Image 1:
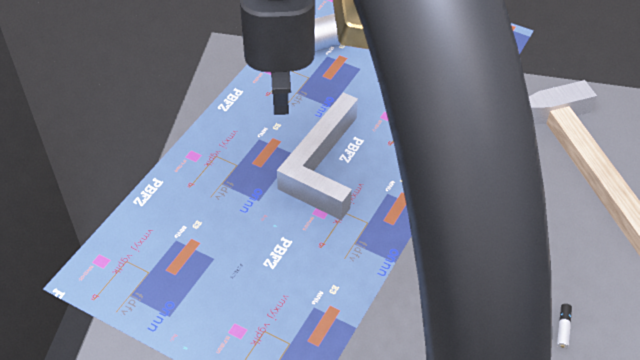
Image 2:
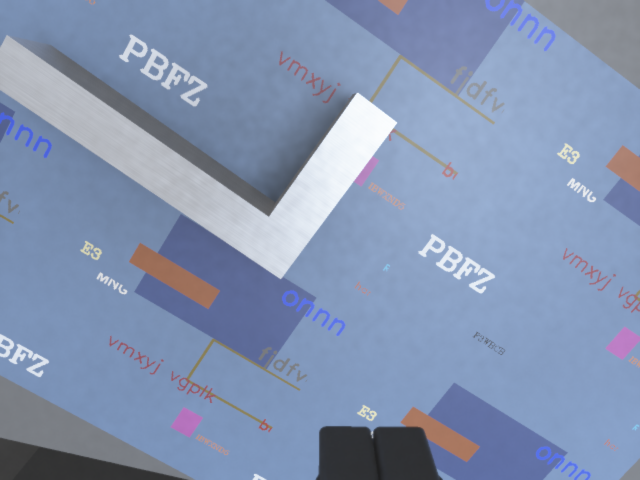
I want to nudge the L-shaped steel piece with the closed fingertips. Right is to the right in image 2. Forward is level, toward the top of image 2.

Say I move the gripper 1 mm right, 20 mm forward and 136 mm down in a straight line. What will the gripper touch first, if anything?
The L-shaped steel piece
